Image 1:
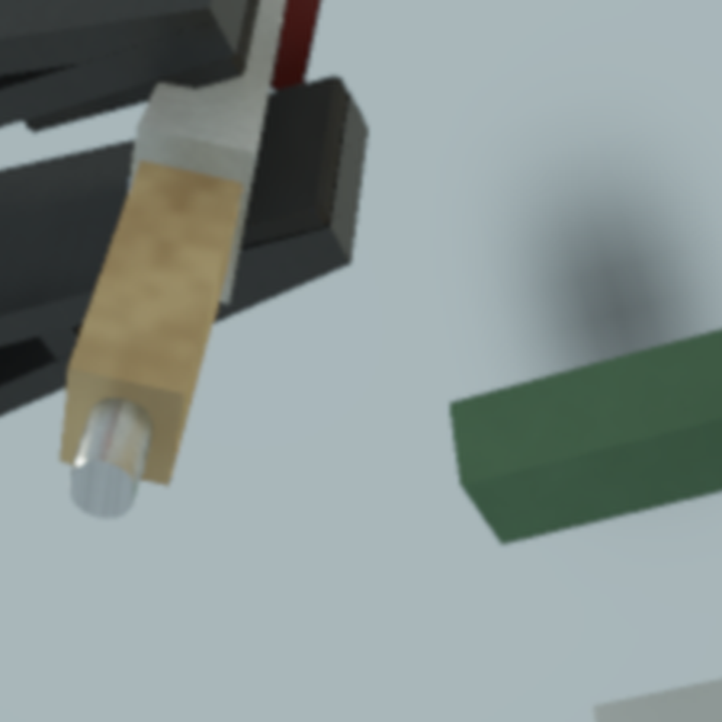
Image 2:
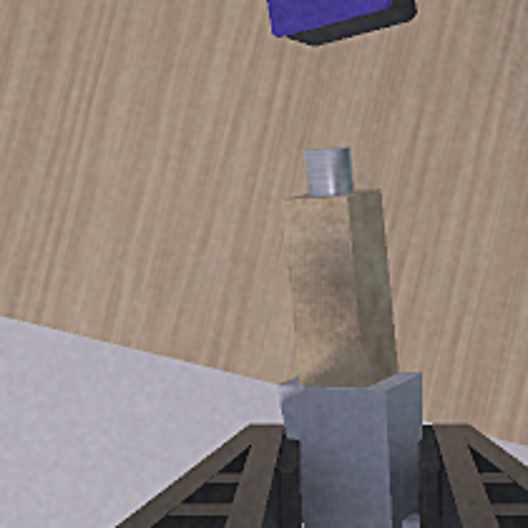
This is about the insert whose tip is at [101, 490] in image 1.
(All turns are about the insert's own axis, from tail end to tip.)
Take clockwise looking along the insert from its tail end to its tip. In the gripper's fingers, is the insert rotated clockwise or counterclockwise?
Counterclockwise
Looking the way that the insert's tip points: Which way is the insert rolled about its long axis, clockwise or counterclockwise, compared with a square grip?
Counterclockwise
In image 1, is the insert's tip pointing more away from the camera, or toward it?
Toward
